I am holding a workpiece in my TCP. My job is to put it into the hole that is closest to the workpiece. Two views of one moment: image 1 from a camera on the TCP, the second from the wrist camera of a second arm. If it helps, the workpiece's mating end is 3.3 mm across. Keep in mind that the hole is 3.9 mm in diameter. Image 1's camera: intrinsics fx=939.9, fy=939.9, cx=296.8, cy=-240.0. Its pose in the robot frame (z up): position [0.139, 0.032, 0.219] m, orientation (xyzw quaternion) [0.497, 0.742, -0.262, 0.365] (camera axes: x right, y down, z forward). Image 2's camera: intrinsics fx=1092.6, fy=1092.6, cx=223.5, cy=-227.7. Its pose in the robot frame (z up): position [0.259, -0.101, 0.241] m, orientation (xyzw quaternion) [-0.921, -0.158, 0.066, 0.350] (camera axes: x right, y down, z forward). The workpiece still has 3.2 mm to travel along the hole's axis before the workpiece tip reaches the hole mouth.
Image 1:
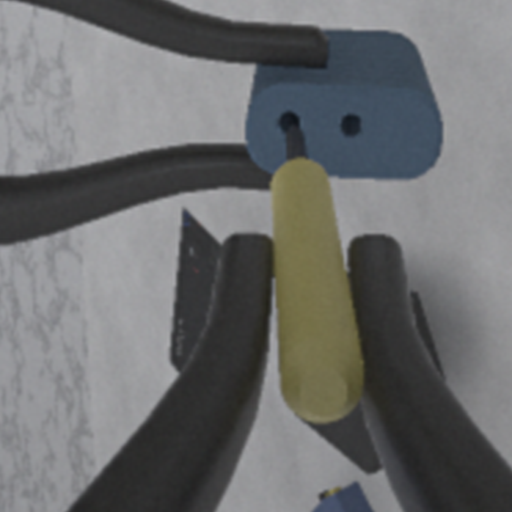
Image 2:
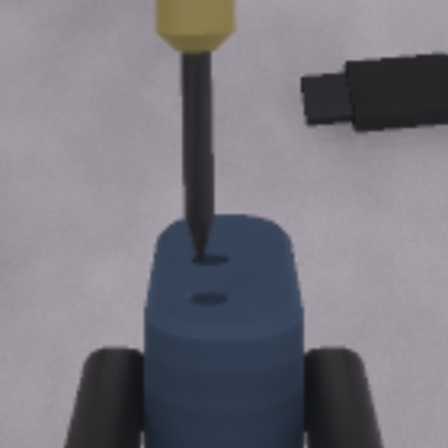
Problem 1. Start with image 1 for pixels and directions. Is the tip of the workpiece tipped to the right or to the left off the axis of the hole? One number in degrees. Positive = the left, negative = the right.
3.7
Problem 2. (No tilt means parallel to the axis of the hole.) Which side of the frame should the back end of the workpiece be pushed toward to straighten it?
Left
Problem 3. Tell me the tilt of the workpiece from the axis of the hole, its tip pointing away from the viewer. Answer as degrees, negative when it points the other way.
1.5
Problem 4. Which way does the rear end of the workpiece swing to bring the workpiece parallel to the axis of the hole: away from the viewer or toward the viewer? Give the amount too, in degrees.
1.5° away
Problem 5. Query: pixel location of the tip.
(293, 126)
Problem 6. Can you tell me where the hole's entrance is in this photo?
(289, 123)
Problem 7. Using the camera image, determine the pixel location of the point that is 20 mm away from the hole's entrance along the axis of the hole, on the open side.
(286, 175)
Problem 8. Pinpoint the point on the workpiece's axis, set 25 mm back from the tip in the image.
(301, 192)
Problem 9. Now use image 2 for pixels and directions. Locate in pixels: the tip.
(200, 262)
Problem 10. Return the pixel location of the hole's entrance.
(208, 296)
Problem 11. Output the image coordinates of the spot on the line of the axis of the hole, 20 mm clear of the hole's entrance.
(208, 100)
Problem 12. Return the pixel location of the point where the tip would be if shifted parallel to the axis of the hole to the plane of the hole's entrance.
(200, 293)
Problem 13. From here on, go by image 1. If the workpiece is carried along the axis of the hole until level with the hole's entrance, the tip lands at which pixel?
(294, 118)
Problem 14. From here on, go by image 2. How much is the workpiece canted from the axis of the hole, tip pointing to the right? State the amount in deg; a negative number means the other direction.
1.3
